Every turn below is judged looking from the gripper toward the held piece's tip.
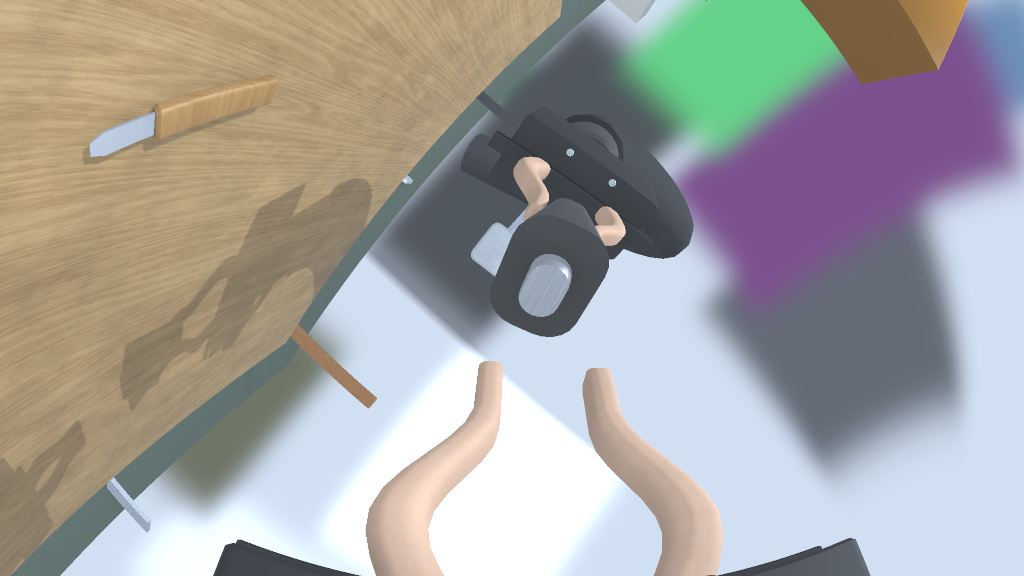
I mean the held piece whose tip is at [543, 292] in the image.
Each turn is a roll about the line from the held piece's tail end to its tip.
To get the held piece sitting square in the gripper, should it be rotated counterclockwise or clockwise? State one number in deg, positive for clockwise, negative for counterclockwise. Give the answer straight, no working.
-11
